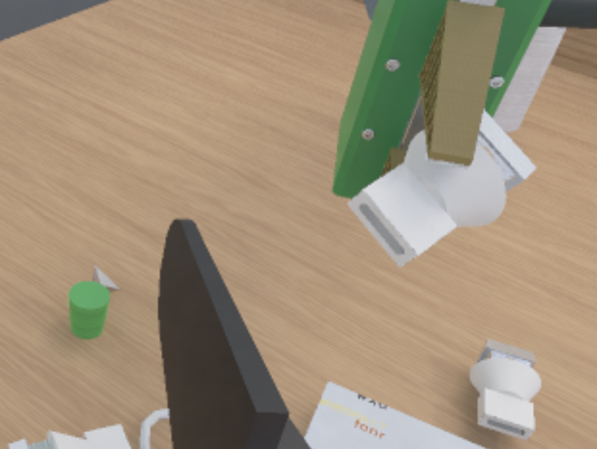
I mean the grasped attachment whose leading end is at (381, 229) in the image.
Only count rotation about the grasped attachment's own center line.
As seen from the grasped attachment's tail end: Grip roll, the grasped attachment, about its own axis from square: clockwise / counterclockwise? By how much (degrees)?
Counterclockwise, 21.8 degrees
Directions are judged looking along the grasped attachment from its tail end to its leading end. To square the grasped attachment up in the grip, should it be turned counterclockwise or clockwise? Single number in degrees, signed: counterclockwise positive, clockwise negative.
-21.8
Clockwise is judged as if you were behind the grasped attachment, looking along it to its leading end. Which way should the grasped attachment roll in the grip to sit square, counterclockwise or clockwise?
Clockwise
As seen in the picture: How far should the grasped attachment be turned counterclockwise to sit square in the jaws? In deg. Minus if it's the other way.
21.8
